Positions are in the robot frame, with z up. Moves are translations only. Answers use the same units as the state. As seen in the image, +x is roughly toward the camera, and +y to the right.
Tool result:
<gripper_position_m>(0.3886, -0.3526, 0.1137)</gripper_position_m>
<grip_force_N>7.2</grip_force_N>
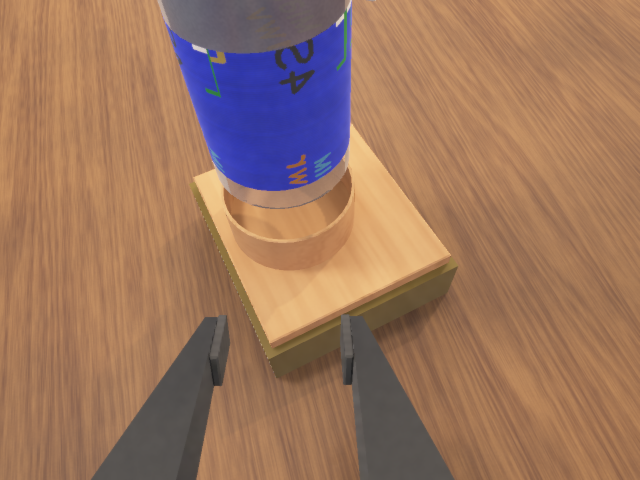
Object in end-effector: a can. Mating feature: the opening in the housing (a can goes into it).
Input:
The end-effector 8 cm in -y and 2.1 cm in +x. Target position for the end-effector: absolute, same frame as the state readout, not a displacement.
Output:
(0.4096, -0.4326, 0.1137)
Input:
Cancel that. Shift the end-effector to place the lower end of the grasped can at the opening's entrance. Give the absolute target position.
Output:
(0.3884, -0.3525, 0.0968)
